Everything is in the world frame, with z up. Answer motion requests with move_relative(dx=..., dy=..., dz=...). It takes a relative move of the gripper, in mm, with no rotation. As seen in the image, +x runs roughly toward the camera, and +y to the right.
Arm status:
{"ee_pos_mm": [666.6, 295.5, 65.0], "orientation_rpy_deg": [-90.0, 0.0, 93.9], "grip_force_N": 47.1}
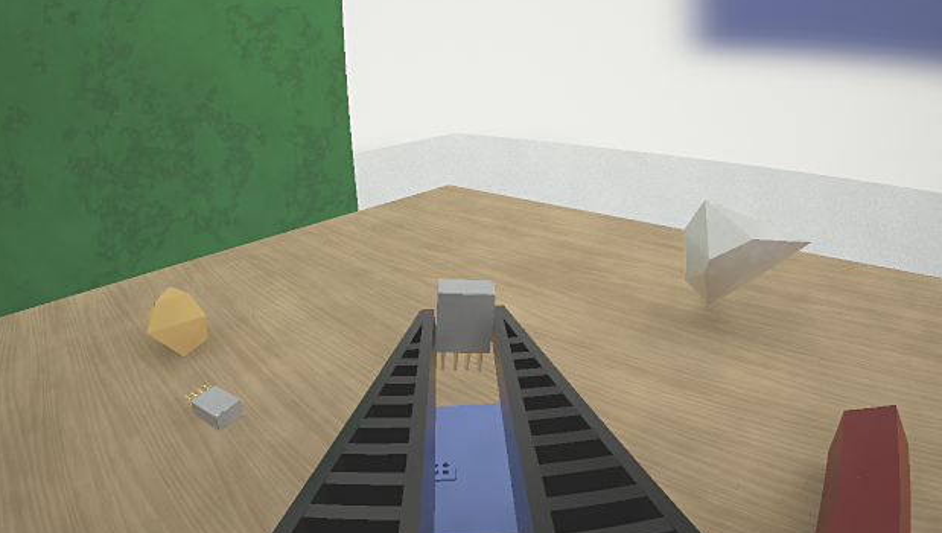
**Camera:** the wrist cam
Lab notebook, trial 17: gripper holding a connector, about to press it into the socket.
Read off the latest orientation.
[-90.0, 0.0, 93.9]
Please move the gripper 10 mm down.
move_relative(dx=0.0, dy=0.0, dz=-10.0)
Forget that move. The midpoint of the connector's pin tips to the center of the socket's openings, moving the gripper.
move_relative(dx=2.8, dy=-12.2, dz=-40.0)
